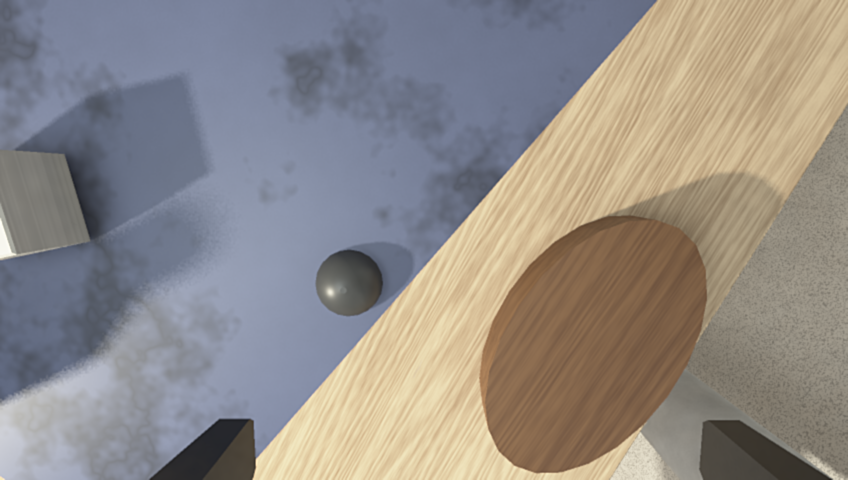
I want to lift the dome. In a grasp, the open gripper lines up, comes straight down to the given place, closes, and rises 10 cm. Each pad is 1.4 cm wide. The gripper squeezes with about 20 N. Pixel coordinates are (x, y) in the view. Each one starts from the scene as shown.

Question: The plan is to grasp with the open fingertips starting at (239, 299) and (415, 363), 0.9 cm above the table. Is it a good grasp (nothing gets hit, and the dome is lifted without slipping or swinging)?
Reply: No.

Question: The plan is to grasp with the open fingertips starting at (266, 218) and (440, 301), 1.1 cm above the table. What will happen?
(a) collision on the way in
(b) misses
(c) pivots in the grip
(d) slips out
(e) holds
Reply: d
